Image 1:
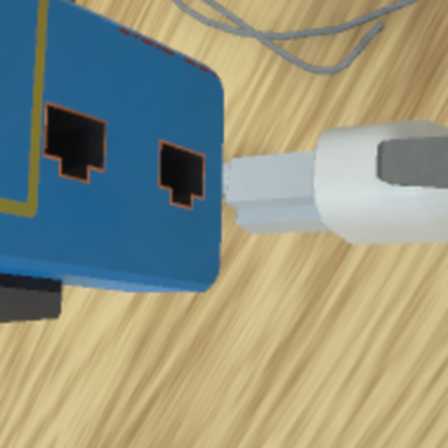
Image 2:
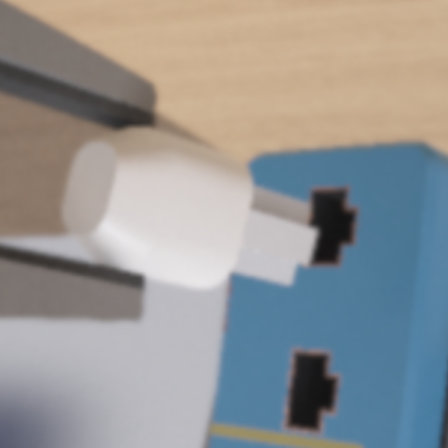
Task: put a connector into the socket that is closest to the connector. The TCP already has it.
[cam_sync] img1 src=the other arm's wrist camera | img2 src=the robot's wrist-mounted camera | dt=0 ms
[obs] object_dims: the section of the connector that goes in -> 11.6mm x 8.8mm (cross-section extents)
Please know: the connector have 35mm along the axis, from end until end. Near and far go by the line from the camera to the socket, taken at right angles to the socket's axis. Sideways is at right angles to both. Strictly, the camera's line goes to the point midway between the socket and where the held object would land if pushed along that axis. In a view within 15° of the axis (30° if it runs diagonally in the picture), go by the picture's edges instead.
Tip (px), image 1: [247, 193]
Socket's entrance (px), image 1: [182, 170]
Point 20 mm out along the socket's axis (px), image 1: [290, 159]
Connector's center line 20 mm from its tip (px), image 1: [372, 185]
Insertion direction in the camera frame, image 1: [-0.75, -0.04, 0.66]
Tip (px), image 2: [284, 241]
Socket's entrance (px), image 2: [325, 227]
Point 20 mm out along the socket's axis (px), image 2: [237, 199]
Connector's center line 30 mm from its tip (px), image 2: [123, 197]
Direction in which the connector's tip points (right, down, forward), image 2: [0.72, 0.03, 0.70]
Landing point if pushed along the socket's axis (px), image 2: [352, 261]
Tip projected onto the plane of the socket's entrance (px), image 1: [161, 201]
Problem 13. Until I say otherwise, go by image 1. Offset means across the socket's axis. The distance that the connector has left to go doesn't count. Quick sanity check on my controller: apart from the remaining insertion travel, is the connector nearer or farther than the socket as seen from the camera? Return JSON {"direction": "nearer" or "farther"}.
{"direction": "nearer"}
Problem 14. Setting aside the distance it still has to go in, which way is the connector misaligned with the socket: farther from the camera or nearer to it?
Nearer
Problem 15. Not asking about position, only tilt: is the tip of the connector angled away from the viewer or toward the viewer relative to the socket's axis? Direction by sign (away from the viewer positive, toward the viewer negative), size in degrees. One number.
0
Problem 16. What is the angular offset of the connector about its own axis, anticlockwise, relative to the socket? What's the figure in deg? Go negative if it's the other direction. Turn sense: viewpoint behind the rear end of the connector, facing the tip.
-10
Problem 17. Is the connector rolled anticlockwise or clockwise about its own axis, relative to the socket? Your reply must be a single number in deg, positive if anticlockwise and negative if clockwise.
-10
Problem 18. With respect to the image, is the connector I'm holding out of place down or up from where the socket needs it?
down
